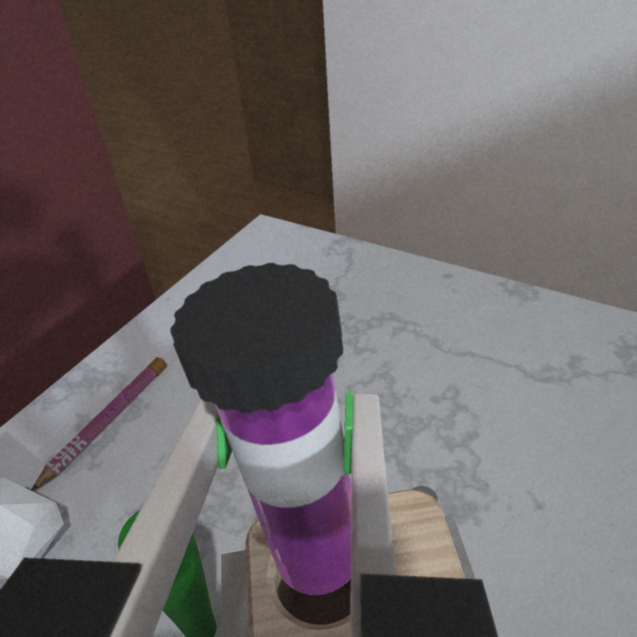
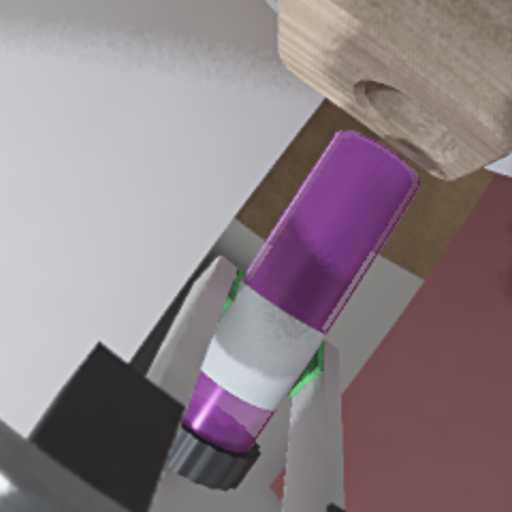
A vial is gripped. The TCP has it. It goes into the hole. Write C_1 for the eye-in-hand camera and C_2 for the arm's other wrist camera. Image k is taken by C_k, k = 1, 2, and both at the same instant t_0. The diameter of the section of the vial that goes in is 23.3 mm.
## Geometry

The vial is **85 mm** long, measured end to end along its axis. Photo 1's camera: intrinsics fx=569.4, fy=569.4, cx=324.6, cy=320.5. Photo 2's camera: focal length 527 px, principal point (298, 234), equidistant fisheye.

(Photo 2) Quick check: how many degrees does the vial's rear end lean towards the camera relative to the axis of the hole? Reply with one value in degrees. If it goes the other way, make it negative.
-1

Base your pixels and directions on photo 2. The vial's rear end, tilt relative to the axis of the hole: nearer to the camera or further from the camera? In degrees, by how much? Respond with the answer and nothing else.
further, 1 degree

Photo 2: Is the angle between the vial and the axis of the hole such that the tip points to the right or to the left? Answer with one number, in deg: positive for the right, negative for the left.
-4

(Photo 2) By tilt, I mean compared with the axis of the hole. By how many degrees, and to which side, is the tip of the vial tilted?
4° to the left

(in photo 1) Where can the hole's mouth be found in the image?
(321, 571)

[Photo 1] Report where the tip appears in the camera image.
(318, 552)

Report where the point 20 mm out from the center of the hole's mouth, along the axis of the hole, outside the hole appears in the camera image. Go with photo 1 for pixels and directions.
(316, 535)

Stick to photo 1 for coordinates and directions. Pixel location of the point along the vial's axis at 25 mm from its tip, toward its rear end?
(304, 501)

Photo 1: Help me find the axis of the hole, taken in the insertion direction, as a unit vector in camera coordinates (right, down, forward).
[0.06, 0.75, 0.65]

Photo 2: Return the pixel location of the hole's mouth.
(404, 123)

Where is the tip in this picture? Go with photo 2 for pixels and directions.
(380, 156)

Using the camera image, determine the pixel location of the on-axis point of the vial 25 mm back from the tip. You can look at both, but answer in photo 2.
(323, 245)

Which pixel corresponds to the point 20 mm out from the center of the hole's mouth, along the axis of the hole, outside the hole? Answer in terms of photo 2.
(357, 188)

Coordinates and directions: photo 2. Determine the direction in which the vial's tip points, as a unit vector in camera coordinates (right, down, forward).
[0.54, -0.84, 0.05]

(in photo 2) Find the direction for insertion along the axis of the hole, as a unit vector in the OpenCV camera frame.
[0.59, -0.80, 0.07]

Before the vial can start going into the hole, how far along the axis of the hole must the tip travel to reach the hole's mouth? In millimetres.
10.6 mm

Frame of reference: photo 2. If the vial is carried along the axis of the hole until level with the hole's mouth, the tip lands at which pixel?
(404, 123)

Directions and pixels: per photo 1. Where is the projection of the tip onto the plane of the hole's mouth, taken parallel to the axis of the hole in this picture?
(321, 571)
